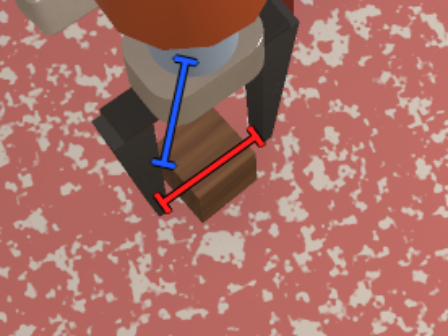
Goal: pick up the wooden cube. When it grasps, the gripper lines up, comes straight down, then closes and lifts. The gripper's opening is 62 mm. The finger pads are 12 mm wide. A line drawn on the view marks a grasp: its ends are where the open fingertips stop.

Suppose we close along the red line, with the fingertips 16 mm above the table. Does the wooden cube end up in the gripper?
Yes.
